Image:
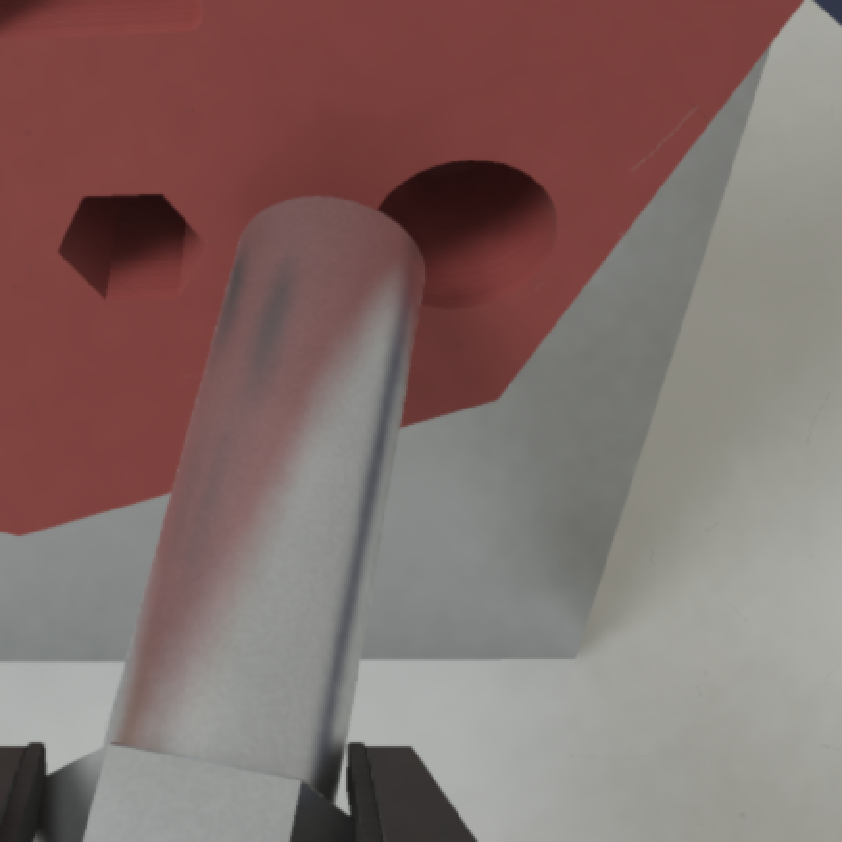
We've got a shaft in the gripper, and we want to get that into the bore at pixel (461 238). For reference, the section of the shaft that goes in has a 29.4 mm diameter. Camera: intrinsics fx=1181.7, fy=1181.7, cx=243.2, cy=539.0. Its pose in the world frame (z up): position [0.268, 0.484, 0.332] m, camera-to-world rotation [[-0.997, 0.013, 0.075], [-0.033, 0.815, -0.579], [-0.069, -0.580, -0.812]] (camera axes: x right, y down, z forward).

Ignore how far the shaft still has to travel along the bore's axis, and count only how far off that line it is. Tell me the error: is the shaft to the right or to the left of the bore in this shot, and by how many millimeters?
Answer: To the left, 20.8 millimeters

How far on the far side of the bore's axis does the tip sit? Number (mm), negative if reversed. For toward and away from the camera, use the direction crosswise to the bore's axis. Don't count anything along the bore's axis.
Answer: -5.6

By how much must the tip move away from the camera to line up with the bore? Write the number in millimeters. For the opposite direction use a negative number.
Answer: 5.6

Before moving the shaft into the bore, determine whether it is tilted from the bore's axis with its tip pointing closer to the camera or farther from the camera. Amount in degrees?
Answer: closer, 5°

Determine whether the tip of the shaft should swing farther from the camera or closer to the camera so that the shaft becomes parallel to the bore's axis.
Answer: farther

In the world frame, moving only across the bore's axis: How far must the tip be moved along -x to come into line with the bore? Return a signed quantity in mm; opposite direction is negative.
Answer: 21.2

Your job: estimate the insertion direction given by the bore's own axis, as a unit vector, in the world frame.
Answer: [0.00, -1.00, 0.00]

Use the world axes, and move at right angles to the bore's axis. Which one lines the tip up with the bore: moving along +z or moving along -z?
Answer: -z

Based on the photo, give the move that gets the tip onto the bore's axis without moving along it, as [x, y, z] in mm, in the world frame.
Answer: [-21.2, 0.0, -3.9]

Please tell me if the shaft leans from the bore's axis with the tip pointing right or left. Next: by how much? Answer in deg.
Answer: right, 11°

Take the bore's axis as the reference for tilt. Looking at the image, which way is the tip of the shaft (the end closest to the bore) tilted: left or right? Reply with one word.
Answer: right

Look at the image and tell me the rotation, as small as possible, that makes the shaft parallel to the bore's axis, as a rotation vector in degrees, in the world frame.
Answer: [6, 0, 10]
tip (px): (330, 267)
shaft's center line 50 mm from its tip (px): (269, 544)
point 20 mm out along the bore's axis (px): (471, 326)
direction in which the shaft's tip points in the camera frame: [0.20, -0.86, 0.47]
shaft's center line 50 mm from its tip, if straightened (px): (333, 526)
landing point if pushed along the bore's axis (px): (329, 224)
